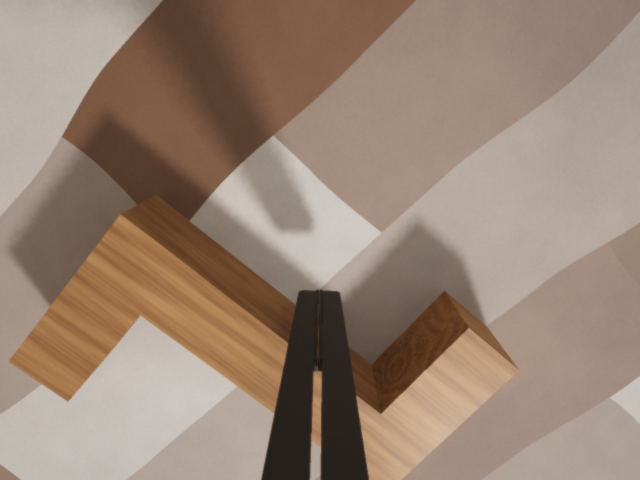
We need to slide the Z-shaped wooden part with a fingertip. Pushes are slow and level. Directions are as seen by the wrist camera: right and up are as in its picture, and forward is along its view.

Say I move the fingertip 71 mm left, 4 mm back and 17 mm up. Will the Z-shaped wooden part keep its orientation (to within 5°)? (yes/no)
no

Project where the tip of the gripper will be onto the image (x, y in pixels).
[83, 240]

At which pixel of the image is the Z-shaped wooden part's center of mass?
[268, 342]
